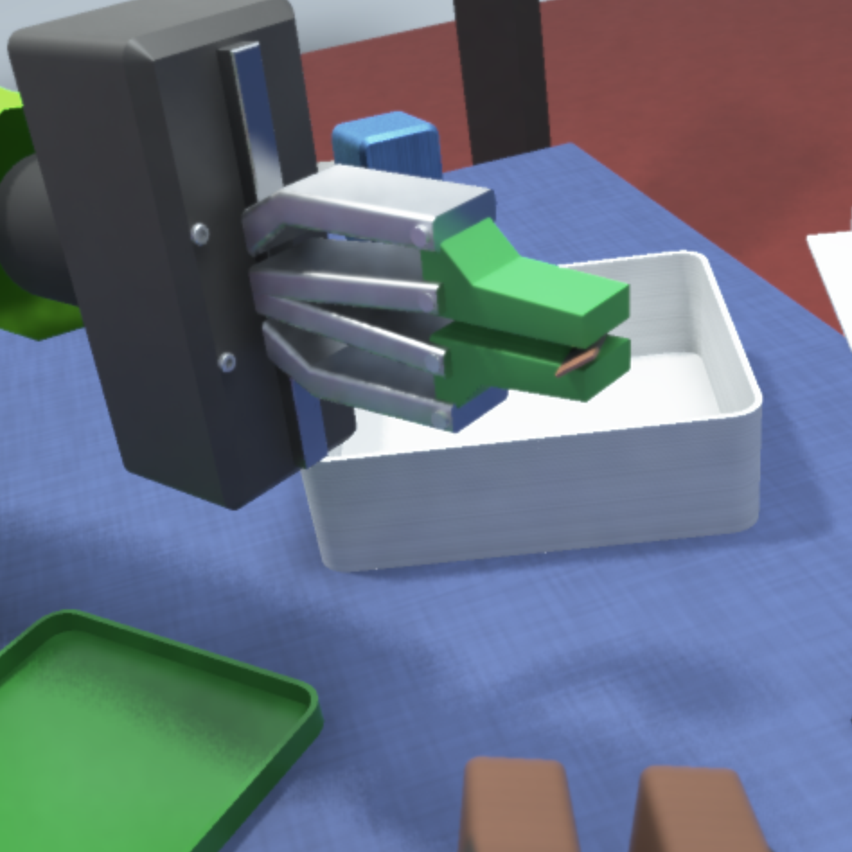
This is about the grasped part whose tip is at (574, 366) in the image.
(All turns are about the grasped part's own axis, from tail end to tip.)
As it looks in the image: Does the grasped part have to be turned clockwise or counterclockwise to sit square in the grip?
Clockwise
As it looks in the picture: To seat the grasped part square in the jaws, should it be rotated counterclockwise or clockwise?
Clockwise
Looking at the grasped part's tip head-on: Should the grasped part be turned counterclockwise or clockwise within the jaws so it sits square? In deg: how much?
31 degrees clockwise
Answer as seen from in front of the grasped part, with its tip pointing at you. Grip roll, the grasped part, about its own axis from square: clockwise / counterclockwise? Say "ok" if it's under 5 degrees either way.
Counterclockwise
